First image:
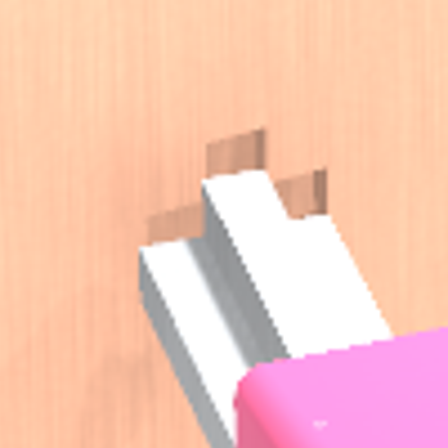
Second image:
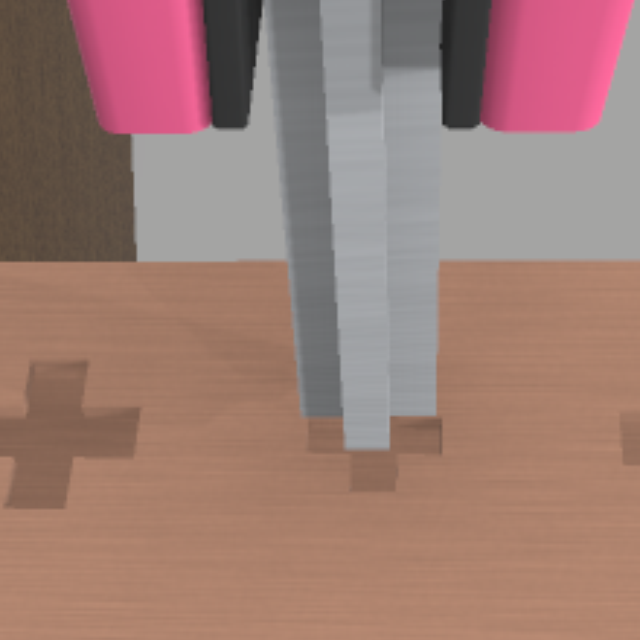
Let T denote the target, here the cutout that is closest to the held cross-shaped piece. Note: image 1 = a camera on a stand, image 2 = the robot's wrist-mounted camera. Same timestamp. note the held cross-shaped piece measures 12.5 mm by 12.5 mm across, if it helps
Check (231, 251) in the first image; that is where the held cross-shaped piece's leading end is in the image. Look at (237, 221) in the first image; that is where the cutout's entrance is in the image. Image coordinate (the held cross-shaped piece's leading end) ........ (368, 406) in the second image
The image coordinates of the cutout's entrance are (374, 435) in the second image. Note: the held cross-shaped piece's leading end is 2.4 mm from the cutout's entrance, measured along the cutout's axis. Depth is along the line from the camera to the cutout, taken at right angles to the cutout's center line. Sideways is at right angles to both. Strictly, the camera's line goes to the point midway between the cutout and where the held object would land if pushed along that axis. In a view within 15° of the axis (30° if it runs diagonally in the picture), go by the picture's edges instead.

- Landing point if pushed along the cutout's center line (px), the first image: (215, 234)
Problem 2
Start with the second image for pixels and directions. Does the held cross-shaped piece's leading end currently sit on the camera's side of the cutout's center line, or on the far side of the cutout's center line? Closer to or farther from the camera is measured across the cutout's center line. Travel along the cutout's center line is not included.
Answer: Far side
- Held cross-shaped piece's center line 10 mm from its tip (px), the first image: (273, 335)
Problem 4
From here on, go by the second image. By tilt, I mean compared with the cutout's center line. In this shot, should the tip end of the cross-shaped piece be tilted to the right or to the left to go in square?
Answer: It should be tilted to the left.
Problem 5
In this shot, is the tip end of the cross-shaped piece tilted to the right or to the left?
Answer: It's tilted to the right.
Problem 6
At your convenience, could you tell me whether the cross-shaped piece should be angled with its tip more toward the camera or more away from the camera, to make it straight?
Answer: Away
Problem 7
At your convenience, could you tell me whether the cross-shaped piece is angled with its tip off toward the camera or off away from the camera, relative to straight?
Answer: Toward
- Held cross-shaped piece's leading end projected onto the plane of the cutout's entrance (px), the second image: (368, 421)
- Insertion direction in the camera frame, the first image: [-0.51, -0.34, 0.79]
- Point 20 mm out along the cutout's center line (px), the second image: (375, 294)
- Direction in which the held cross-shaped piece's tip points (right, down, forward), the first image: [-0.35, -0.39, 0.85]
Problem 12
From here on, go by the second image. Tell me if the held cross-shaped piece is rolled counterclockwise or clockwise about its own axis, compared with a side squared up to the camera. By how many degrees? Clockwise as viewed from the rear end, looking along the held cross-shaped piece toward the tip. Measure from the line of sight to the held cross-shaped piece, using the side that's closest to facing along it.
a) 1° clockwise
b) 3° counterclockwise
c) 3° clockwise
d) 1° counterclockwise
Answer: c
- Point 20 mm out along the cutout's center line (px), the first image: (373, 368)
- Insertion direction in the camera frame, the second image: [0.09, 0.50, 0.86]
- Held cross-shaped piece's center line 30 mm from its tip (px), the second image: (358, 125)
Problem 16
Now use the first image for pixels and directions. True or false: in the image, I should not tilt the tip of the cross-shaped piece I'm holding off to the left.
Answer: False
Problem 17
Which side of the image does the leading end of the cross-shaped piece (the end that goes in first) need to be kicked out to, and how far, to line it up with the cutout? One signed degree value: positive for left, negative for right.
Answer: 9°
